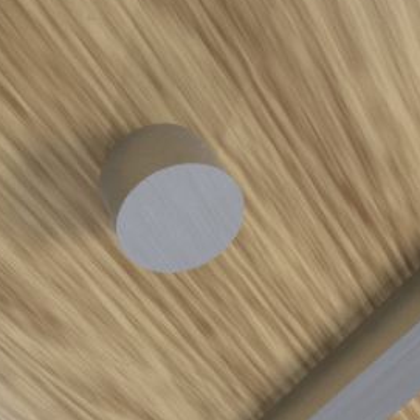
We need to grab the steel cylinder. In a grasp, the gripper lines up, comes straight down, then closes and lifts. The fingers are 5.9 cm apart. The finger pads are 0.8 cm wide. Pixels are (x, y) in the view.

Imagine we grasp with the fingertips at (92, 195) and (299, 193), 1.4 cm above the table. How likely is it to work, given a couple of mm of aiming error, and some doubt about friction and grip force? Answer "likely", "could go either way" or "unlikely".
likely
